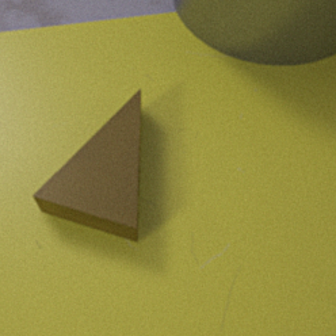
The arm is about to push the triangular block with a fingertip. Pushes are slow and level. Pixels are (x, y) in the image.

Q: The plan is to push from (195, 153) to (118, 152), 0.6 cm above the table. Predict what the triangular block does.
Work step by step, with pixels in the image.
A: In the image, it goes mostly left.
The center of mass is at (106, 174).
The push's line passes above the center of mass.
Pushing left, above the center of mass, turns it counterclockwise.
Answer: It slides, and turns counterclockwise by about 25° (seen from above).
